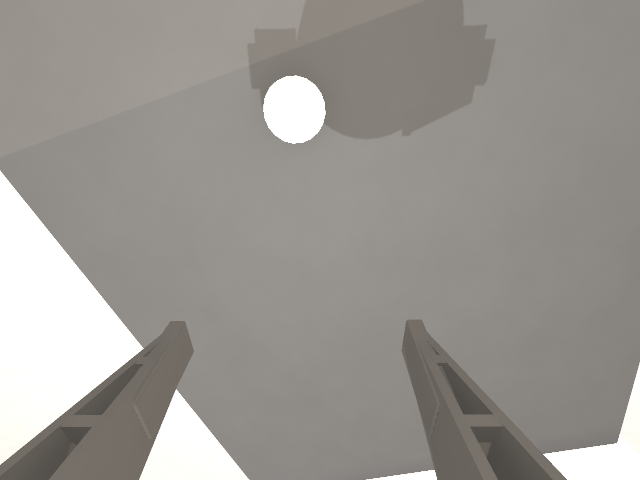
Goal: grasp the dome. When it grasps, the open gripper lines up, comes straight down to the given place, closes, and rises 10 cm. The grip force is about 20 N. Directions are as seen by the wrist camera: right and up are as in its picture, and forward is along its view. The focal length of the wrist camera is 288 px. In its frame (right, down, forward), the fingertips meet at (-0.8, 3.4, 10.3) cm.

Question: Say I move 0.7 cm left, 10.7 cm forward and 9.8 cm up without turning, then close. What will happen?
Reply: The fingers miss it, and close on air.

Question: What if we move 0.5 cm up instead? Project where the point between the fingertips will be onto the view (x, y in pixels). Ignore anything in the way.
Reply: (296, 320)

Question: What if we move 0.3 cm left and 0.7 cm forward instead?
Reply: (289, 329)
